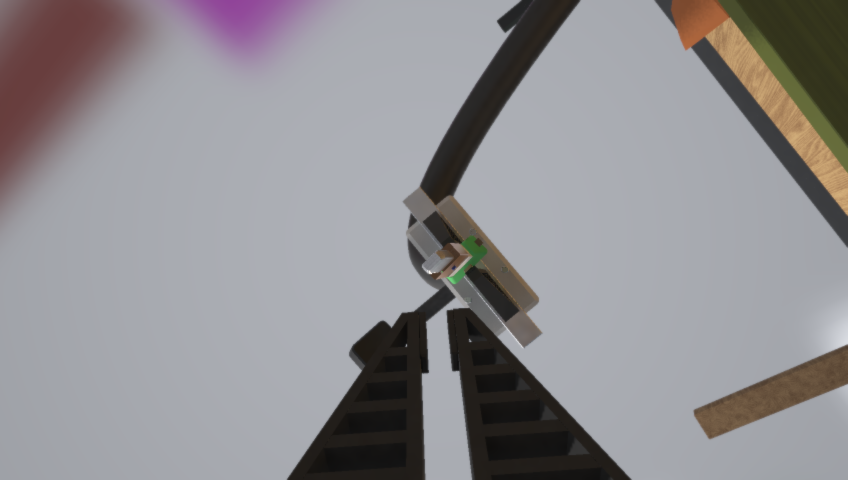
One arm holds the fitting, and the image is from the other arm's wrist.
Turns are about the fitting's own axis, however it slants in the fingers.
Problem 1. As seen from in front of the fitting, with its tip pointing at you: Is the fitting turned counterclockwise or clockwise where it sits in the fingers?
Counterclockwise
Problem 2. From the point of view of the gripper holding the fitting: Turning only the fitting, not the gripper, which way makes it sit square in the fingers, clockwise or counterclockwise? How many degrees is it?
4 deg counterclockwise
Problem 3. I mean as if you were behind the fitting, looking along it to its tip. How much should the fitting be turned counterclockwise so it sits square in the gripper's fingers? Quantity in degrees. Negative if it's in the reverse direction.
4
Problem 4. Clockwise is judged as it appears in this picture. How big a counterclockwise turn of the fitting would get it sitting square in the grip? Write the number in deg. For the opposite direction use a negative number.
-4
